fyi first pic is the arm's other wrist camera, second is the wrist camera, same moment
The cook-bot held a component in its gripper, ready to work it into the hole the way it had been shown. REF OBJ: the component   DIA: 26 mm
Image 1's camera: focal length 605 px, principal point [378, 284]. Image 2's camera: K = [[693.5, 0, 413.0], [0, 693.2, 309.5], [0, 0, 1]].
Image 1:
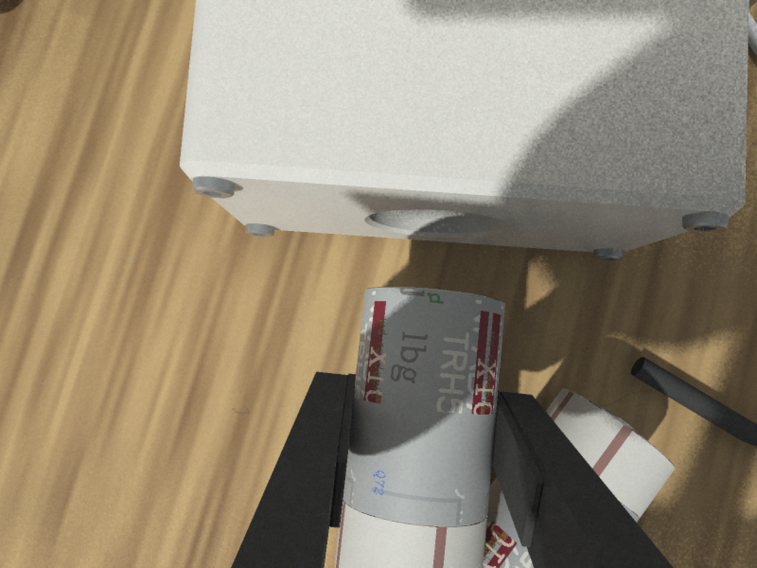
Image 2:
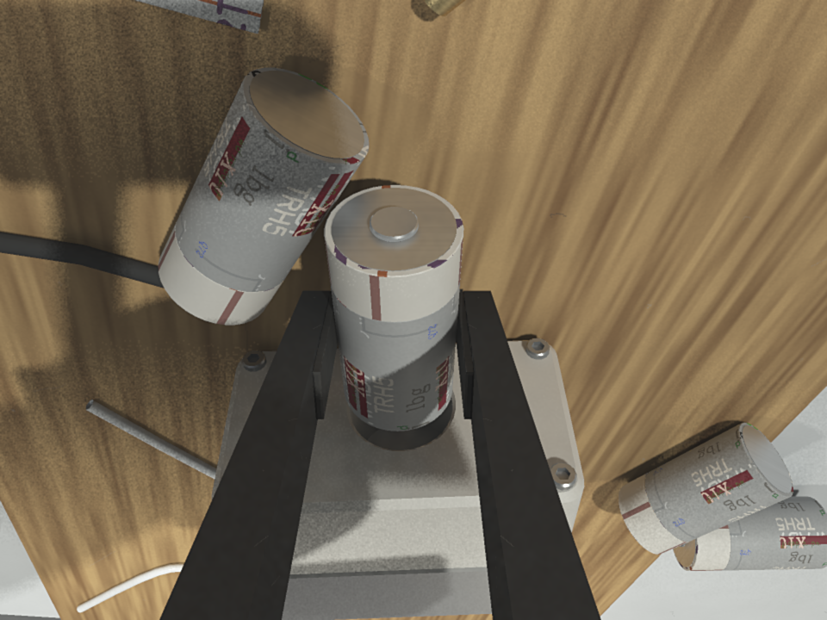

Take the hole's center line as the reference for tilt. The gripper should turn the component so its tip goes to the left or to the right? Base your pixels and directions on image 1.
So the tip goes to the left.
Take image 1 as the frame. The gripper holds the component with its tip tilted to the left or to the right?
The tip is tilted to the right.
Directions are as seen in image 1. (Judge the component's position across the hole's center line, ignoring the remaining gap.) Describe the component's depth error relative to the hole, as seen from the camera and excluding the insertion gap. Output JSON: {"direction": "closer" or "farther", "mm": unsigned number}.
{"direction": "closer", "mm": 5}
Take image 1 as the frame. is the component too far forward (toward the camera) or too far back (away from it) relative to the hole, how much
too far forward, 5 mm
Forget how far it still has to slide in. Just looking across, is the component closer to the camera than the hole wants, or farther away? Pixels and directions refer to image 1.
closer
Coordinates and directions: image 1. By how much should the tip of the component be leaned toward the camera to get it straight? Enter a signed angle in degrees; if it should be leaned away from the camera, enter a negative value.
2°
